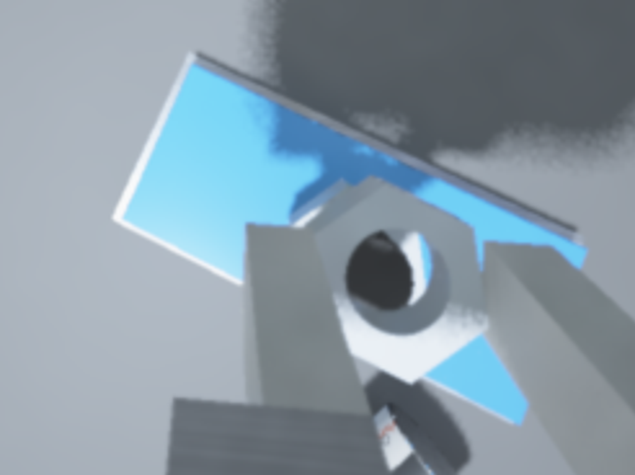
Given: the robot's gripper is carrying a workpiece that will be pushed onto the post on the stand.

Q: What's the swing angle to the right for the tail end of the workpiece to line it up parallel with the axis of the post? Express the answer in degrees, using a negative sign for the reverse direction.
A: 0
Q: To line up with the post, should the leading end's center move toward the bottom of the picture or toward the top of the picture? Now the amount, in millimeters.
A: 6.3 mm down
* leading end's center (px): [382, 262]
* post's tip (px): [372, 280]
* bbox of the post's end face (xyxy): [332, 239, 413, 322]
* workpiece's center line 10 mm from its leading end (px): [391, 273]
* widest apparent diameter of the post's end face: 85 px
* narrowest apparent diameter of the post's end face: 78 px
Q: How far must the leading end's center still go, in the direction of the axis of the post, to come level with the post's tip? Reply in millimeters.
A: Unclear from nearly end-on: roughly 0 to 18 mm. A look from the side would help.
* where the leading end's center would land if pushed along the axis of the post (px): [373, 251]
